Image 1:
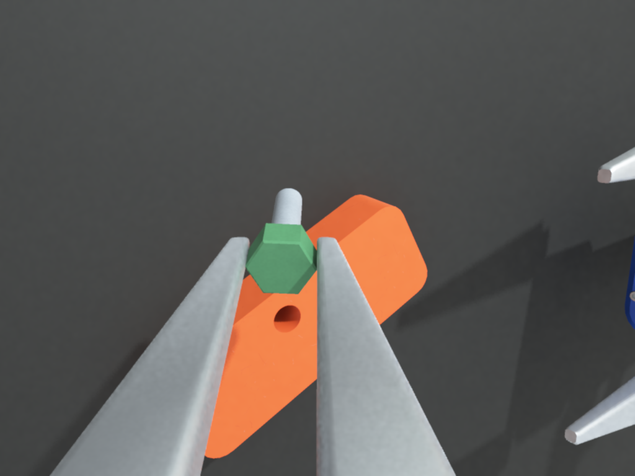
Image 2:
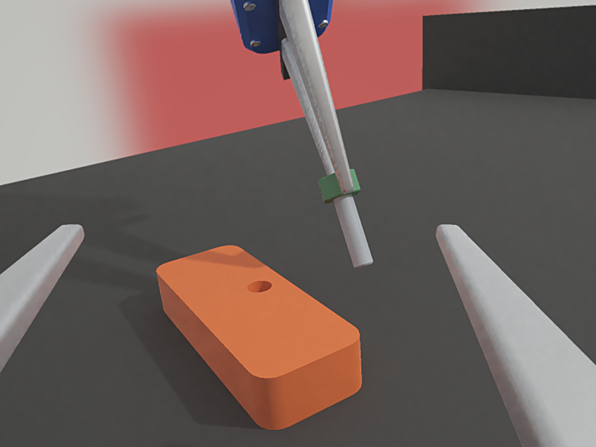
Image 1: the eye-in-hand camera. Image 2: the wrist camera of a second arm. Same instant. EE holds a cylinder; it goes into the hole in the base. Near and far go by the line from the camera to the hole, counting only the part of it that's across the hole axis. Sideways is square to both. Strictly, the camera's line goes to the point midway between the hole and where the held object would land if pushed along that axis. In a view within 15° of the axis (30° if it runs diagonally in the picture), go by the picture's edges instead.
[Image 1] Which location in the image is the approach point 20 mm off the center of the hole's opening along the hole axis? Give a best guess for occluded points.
(313, 344)
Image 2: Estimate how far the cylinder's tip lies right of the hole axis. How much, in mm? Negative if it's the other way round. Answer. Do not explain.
+44.8
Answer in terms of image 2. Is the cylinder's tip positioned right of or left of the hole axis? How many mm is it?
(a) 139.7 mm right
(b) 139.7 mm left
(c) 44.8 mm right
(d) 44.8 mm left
c
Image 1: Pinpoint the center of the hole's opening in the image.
(287, 318)
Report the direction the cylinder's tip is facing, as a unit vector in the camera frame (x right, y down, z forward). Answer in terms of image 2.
[0.29, 0.95, -0.12]
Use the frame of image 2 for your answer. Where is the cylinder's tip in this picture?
(364, 266)
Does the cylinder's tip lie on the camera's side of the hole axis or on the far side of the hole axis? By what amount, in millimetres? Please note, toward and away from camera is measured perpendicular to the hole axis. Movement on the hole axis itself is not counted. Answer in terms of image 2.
far side, 2.3 mm
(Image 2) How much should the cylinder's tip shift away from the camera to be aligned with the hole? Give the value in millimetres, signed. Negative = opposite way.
-2.3
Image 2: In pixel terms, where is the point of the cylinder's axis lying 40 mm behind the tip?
(336, 177)
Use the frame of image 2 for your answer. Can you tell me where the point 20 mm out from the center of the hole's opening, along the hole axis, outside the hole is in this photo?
(254, 243)
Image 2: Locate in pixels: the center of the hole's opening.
(259, 286)
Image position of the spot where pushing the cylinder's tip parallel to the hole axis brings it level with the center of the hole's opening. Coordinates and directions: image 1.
(282, 196)
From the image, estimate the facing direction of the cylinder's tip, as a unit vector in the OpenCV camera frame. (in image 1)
[0.00, -0.50, 0.87]
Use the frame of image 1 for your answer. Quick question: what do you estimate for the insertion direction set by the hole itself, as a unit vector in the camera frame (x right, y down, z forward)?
[-0.48, -0.28, 0.83]
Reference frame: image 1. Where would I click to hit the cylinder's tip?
(288, 199)
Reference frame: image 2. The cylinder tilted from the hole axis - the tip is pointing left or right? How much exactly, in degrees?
right, 12°
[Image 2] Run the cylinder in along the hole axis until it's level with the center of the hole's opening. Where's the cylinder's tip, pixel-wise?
(364, 275)
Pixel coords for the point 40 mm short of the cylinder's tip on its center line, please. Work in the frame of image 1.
(281, 268)
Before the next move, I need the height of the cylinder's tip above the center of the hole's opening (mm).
4.7 mm
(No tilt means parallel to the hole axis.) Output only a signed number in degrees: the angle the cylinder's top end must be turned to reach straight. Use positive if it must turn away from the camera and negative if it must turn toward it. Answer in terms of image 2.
-28
